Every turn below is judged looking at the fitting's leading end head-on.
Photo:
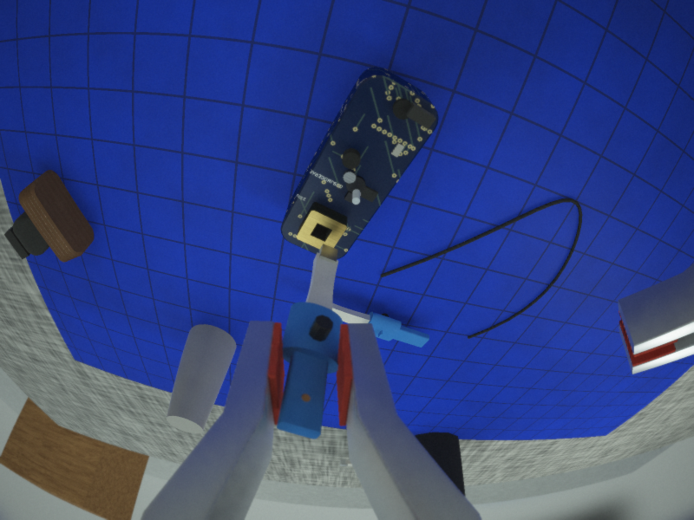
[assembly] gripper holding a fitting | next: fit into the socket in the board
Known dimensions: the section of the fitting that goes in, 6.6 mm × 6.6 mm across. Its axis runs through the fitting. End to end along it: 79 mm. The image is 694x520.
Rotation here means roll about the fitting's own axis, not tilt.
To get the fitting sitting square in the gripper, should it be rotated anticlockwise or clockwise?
Clockwise
